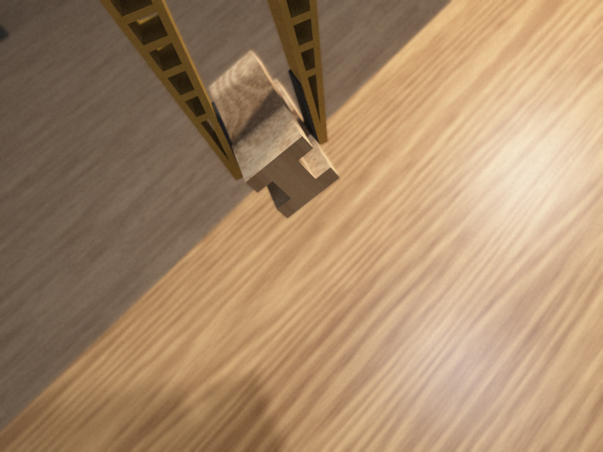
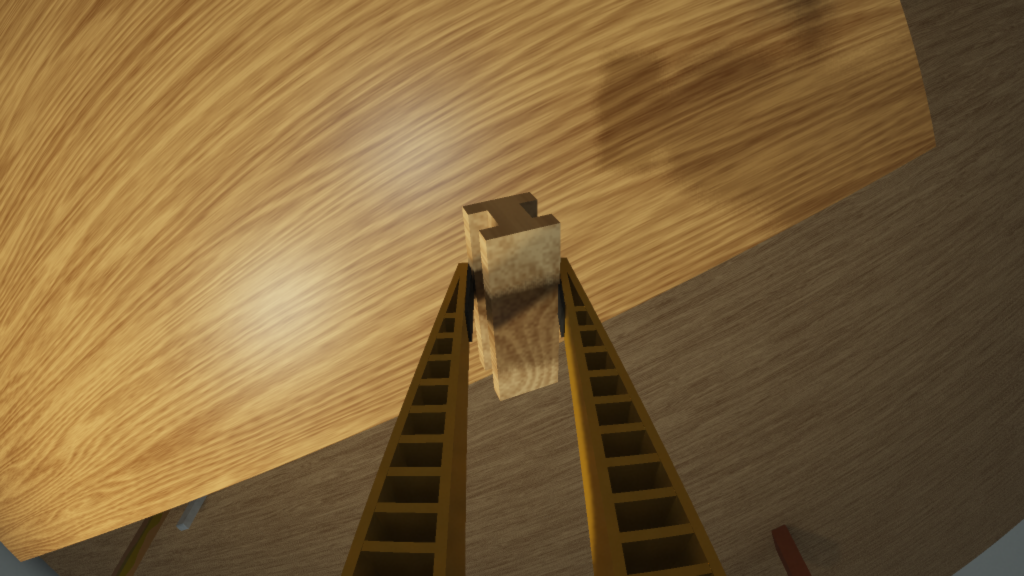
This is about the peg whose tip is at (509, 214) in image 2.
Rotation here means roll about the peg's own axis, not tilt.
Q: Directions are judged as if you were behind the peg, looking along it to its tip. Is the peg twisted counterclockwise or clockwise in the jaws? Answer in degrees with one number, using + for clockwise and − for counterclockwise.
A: 20
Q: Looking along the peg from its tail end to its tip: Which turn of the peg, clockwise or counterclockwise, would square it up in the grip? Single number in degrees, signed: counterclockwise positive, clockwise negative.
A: 20
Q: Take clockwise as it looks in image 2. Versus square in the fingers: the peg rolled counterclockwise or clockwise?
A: counterclockwise
